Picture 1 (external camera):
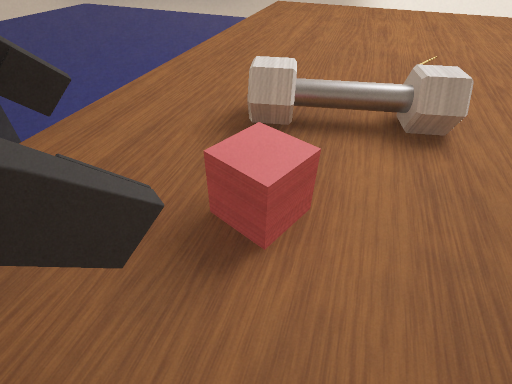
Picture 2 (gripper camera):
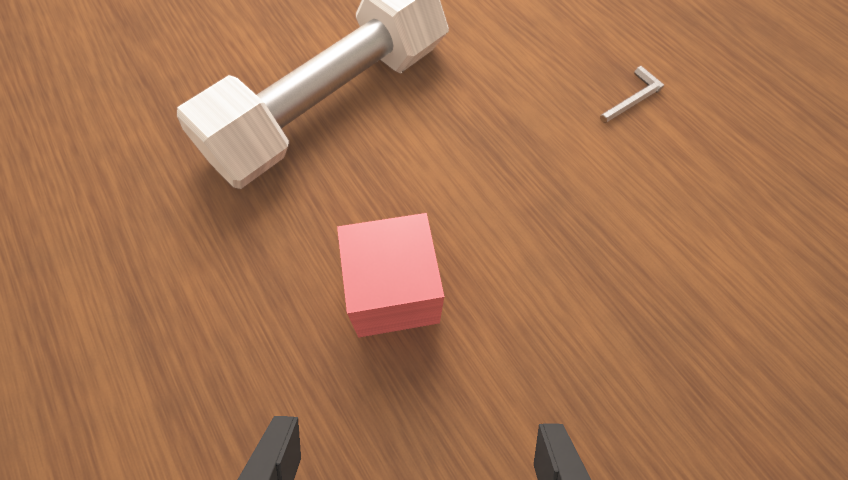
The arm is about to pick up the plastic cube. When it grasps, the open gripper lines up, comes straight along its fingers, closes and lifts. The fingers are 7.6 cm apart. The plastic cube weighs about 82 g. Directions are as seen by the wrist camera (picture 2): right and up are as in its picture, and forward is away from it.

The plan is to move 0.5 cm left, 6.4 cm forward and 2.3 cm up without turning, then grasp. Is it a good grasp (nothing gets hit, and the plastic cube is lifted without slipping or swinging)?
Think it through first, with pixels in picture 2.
Open fingertips: (327, 327) and (490, 331)
Their height above the table: 3.7 cm
Way in: clear.
The fingers overlap it by 0.2 cm from their tips.
They meet a corner or a slope.
That's too steep for friction to hold.
Answer: No.
